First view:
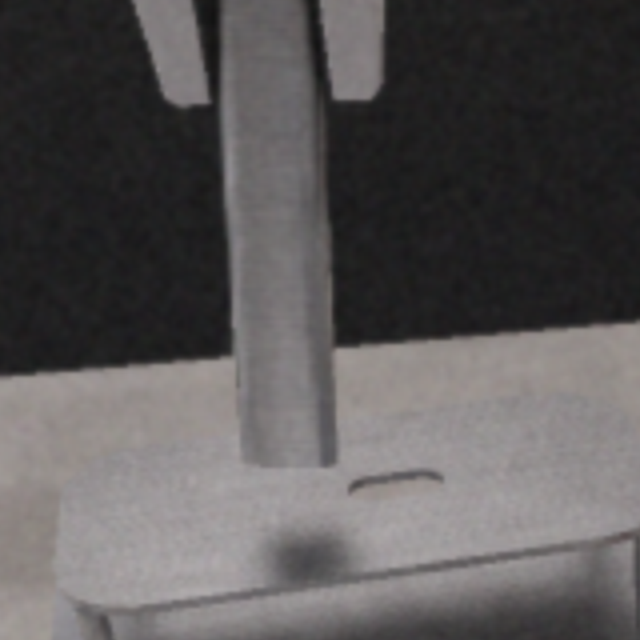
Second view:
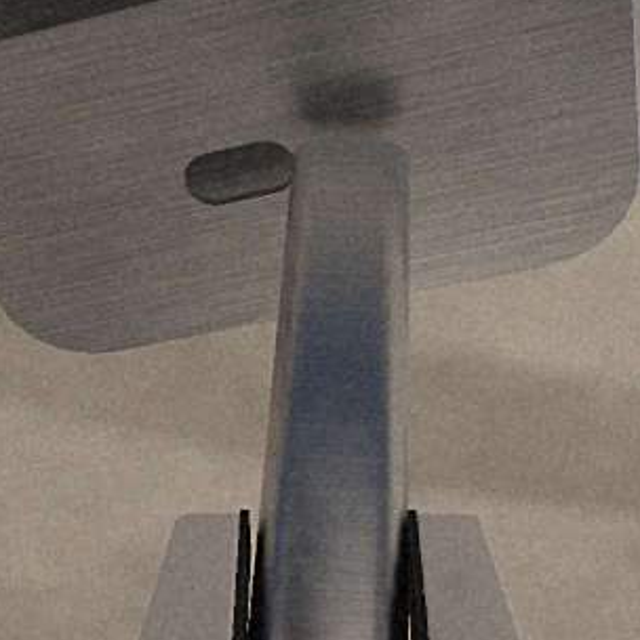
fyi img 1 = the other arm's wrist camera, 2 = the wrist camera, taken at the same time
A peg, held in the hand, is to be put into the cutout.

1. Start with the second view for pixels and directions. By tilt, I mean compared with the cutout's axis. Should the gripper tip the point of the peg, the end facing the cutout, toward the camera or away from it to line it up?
Away from it
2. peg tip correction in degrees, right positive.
-3.0
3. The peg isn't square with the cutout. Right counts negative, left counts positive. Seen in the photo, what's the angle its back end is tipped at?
3.0°
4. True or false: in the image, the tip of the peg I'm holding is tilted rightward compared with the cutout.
True
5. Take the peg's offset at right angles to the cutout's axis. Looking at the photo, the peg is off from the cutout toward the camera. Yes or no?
Yes
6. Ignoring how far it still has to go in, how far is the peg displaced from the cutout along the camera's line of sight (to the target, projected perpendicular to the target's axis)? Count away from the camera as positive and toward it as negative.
-8 mm
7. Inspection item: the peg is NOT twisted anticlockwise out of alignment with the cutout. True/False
True
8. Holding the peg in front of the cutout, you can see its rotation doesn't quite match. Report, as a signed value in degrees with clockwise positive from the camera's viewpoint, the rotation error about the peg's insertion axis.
+14.1 degrees
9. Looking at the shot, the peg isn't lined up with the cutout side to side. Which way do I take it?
Left
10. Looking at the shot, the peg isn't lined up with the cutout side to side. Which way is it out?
Right
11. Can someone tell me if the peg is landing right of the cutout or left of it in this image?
It's landing right of it.
